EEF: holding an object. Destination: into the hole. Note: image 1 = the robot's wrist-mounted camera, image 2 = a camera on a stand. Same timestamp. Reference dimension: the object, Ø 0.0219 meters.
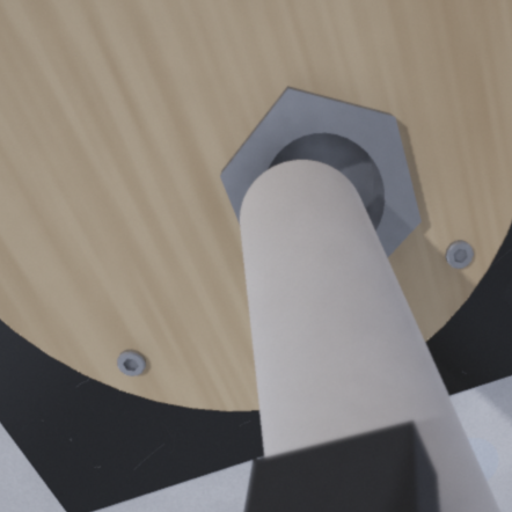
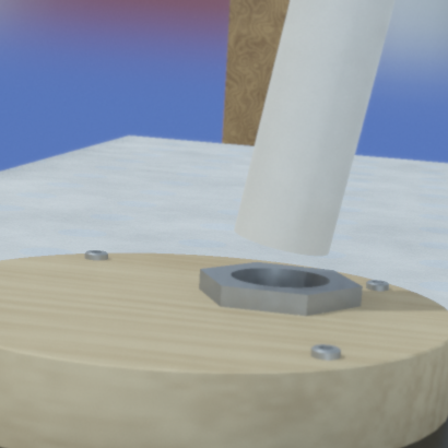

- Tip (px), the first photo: (303, 223)
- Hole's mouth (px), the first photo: (324, 199)
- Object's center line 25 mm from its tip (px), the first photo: (322, 294)
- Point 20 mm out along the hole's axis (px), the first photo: (333, 227)
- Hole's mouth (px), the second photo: (280, 277)
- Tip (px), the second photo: (281, 241)
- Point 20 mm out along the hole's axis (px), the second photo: (286, 191)
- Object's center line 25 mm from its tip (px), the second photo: (309, 133)
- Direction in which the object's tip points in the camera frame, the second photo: [-0.26, 0.95, 0.19]
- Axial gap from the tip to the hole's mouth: 9 mm
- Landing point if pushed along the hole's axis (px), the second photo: (278, 281)
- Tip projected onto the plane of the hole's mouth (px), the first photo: (301, 211)

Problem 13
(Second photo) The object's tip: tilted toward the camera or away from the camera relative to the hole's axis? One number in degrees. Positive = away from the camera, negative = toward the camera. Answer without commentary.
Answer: 1.4

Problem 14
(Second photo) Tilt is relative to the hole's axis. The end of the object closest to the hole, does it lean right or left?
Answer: It leans left.

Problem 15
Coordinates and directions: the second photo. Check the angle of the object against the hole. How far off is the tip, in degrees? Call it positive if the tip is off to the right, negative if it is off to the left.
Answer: -10.1°

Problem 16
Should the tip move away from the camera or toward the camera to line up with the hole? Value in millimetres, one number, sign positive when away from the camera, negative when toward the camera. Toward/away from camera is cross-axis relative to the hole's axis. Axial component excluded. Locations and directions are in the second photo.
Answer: 5
